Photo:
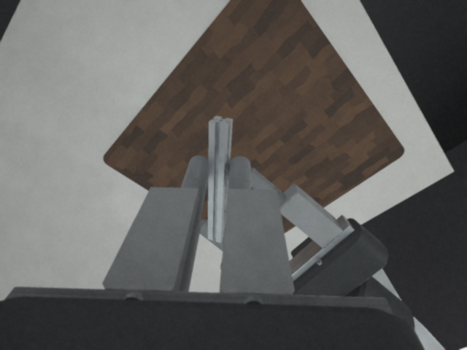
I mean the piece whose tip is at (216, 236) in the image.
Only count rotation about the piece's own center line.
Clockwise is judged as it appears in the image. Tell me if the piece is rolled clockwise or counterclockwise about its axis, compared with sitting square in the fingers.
clockwise

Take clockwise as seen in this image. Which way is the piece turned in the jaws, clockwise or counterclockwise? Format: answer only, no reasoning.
clockwise
